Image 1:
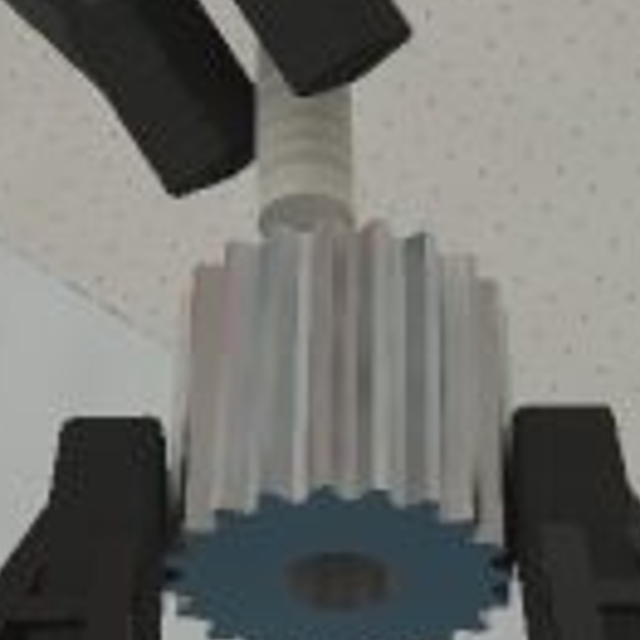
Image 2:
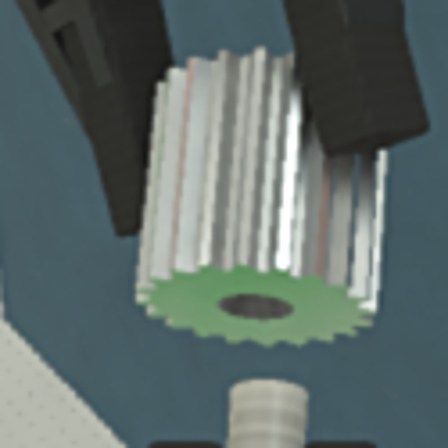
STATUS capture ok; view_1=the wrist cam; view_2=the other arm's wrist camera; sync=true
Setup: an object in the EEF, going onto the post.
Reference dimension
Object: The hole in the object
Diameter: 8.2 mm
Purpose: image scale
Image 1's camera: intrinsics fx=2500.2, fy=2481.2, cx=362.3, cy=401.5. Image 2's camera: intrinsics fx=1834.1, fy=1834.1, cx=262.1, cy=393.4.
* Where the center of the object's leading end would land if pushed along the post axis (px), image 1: (339, 219)
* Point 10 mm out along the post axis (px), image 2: (275, 302)
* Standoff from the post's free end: 10.0 mm
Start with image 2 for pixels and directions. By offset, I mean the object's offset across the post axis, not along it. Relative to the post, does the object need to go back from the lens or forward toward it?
Forward toward the lens, 1.7 mm.
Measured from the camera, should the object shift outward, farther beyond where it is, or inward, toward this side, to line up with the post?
Inward
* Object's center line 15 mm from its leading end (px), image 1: (339, 482)
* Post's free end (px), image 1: (306, 223)
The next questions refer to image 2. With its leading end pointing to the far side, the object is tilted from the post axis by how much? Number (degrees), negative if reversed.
2.3
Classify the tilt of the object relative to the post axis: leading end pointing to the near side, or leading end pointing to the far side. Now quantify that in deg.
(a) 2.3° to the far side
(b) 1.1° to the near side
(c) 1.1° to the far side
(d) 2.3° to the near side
a
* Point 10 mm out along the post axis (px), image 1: (308, 324)
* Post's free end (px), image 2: (269, 392)
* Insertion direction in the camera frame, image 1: [-0.03, -0.83, 0.56]
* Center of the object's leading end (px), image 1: (342, 320)
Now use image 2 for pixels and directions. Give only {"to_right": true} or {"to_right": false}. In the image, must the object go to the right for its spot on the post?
{"to_right": true}
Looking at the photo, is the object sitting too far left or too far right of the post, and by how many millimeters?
Too far left, 2.1 mm
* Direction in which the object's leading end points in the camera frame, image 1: [0.01, -0.82, 0.58]
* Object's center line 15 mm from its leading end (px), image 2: (266, 176)
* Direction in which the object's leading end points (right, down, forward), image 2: [-0.08, 0.96, -0.28]
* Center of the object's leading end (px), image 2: (255, 307)
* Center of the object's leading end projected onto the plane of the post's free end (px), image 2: (249, 396)
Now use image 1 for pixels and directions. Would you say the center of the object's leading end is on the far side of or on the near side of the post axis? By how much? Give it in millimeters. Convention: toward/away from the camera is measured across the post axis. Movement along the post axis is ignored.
0.4 mm to the near side
